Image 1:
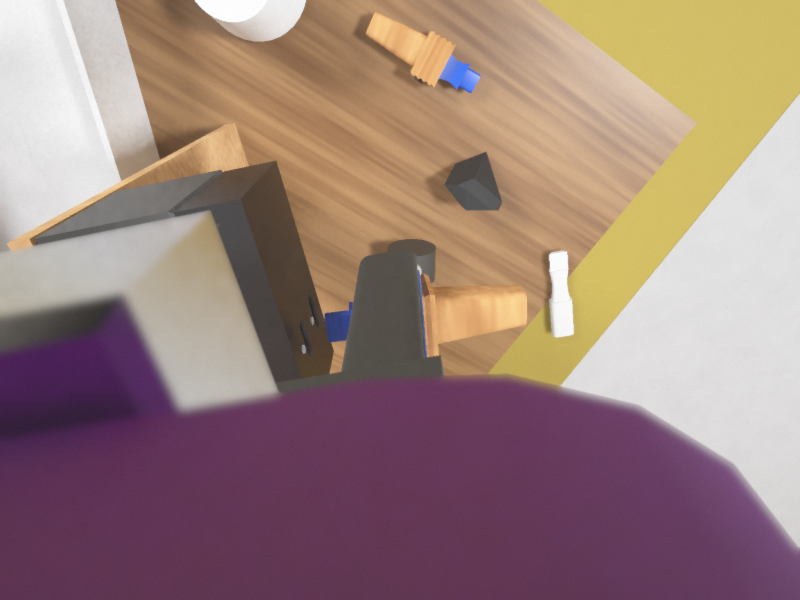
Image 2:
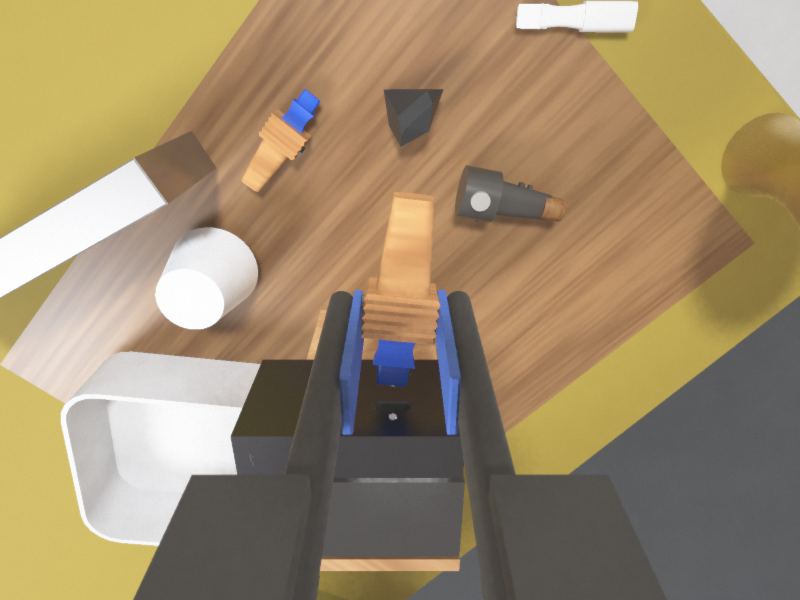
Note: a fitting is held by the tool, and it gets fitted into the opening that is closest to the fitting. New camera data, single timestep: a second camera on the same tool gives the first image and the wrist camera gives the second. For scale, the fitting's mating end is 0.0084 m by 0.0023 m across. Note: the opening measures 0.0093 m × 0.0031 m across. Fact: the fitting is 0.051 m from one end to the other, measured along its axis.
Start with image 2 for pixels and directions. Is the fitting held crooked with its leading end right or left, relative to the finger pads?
Left

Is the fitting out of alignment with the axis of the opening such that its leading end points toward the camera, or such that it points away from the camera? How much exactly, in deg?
Toward, 5 degrees

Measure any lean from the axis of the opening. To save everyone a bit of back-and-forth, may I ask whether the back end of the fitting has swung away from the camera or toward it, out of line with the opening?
Away

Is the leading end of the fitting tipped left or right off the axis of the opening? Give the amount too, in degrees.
Left, 6 degrees

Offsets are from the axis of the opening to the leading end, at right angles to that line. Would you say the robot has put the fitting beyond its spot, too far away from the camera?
Yes

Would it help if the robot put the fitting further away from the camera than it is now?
No

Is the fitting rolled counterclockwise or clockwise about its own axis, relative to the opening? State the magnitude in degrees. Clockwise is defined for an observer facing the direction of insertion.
0 degrees
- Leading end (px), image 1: (326, 328)
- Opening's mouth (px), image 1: (306, 338)
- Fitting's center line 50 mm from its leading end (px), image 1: (520, 305)
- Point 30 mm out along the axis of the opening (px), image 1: (423, 318)
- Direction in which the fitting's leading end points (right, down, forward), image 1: [-0.99, 0.12, -0.04]
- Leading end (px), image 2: (391, 383)
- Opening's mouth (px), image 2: (392, 405)
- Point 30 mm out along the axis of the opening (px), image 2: (392, 306)
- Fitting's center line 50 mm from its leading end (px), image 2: (413, 199)
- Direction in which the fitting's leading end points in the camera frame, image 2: [-0.11, 0.92, 0.37]
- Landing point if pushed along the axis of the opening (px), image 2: (391, 398)
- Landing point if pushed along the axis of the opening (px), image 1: (307, 331)
